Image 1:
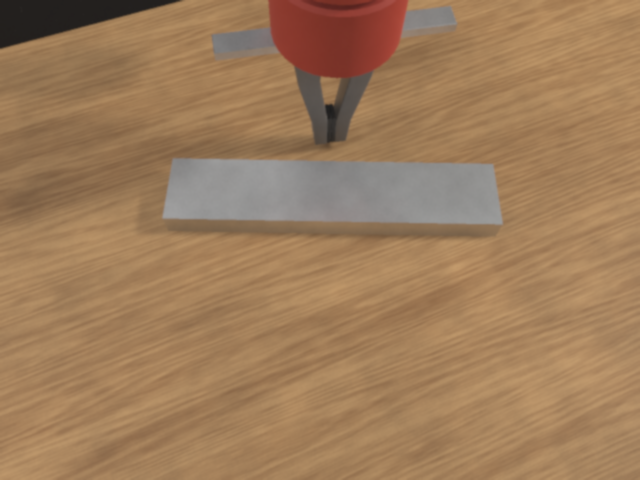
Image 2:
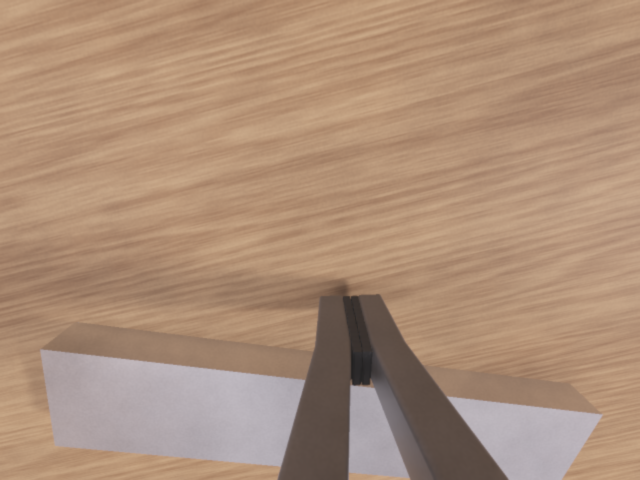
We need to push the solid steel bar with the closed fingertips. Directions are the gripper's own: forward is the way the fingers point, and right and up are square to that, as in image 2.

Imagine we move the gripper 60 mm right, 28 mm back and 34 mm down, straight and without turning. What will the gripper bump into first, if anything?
Nothing

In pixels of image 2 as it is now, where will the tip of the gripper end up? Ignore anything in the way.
(547, 446)

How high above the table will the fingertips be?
34 mm
